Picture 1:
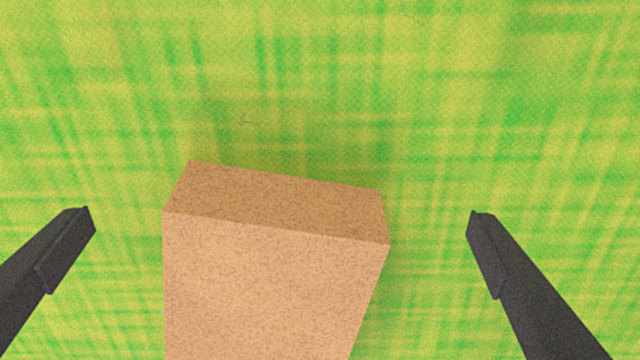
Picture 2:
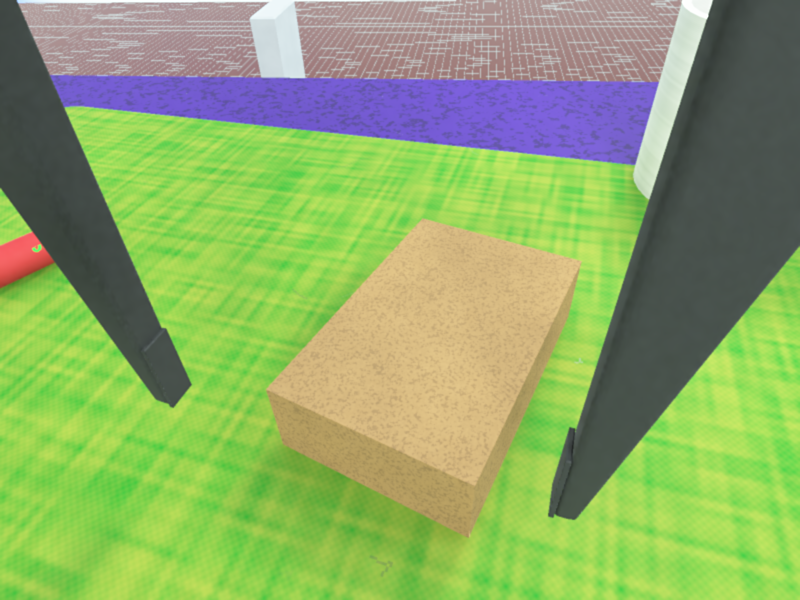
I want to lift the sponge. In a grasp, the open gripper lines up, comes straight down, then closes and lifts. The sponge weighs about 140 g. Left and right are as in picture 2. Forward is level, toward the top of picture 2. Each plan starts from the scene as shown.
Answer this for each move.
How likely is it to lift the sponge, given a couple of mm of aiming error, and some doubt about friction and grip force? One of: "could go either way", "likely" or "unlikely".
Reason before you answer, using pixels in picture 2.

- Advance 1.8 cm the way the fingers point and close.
Open fingertips: (201, 434) and (538, 536)
Their height above the table: 1.3 cm
Way in: clear.
The fingers overlap it by 1.5 cm from their tips.
They meet a corner or a slope.
That's too steep for friction to hold.
Answer: unlikely

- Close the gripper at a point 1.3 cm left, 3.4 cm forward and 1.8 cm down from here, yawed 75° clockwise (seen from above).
Open fingertips: (289, 535) and (343, 284)
Their height above the table: 1.3 cm
Way in: clear.
The fingers overlap it by 1.4 cm from their tips.
They meet a corner or a slope.
That's too steep for friction to hold.
Answer: unlikely

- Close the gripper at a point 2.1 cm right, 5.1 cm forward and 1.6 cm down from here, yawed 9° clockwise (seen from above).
Open fingertips: (307, 297) and (570, 389)
Their height above the table: 1.5 cm
Way in: clear.
The fingers overlap it by 1.3 cm from their tips.
Width at the pads: 6.3 cm
Once gripped, the pads press on it head-on.
Weight: about 140 g
Center of mass: (441, 347), 0.1 cm horizontally from the middle of where it's gripped
The pads can hold that.
Answer: likely

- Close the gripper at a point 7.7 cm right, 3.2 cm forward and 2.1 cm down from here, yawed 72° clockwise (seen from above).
Open fingertips: (657, 544) and (569, 288)
Their height above the table: 1.0 cm
Way in: clear.
The fingers overlap it by 1.8 cm from their tips.
They only catch its edge, so the first finger pushes it aside.
Answer: unlikely

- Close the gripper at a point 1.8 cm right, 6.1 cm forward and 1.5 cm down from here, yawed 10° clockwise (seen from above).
Open fingertips: (303, 278) and (553, 364)
Their height above the table: 1.6 cm
Way in: clear.
The fingers overlap it by 1.2 cm from their tips.
Width at the pads: 6.3 cm
Once gripped, the pads press on it head-on.
Weight: about 140 g
Center of mass: (441, 347), 0.8 cm horizontally from the middle of where it's gripped
The pads can hold that.
Answer: likely
